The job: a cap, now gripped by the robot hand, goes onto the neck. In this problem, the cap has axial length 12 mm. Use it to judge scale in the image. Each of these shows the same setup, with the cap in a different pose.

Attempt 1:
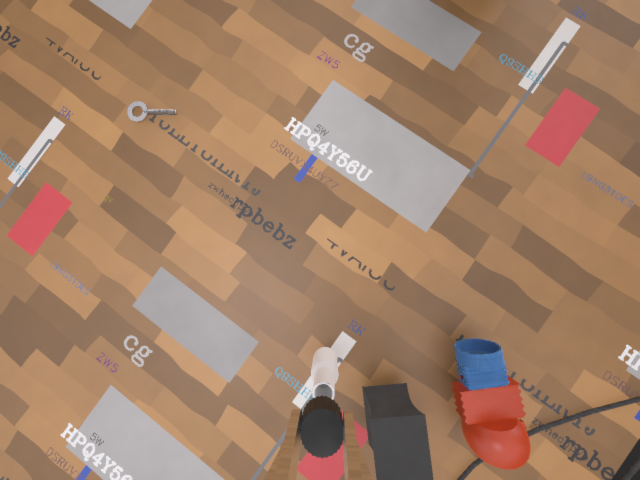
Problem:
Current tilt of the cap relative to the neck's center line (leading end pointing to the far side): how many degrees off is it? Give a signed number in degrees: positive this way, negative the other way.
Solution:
6
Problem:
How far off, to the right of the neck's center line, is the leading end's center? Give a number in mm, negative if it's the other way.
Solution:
0.0
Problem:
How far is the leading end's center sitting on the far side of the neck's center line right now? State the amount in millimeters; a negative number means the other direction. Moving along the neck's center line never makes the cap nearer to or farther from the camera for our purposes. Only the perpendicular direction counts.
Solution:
-4.4
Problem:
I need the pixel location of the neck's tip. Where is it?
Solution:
(323, 393)
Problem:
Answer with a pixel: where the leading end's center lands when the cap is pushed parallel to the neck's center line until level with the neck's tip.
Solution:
(323, 385)

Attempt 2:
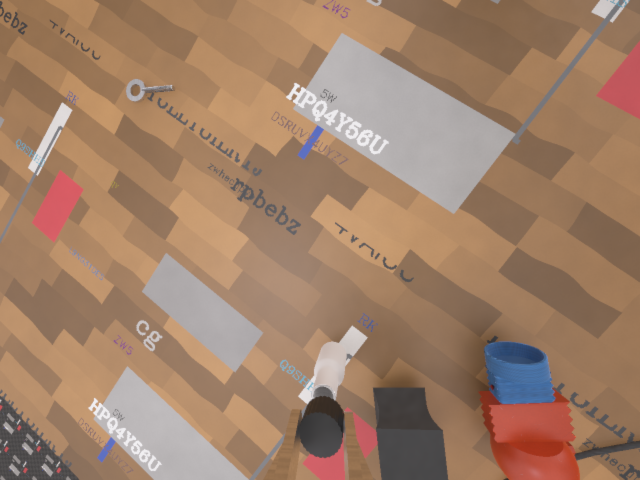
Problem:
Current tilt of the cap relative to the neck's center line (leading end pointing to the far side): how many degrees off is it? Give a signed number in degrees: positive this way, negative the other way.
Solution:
3
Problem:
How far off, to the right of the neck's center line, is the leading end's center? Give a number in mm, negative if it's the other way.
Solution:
2.7
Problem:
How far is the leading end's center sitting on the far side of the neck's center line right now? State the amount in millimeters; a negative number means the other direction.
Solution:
0.8
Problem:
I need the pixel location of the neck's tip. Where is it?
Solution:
(323, 396)
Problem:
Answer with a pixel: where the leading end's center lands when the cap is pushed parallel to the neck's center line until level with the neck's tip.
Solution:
(327, 399)

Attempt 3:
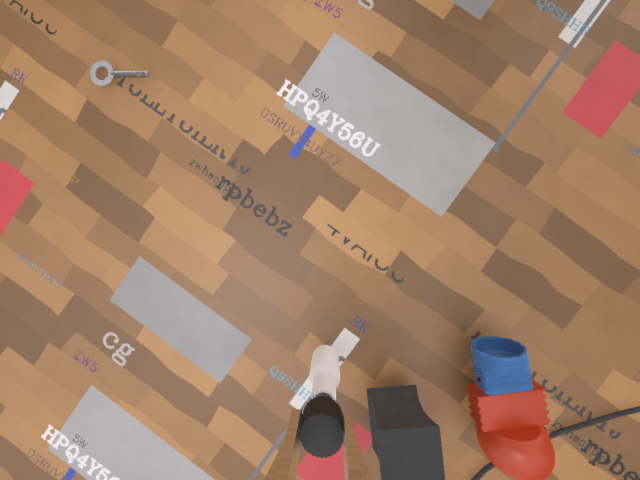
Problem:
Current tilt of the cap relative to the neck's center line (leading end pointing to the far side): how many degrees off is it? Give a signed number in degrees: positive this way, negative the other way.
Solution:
0
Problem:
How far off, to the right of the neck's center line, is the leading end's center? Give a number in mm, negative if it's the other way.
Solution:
0.0
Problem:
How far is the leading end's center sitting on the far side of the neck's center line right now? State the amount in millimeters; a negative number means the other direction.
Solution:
0.0
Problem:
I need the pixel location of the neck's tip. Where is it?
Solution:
(323, 403)
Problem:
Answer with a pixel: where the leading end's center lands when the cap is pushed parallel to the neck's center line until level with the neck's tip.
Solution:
(323, 403)
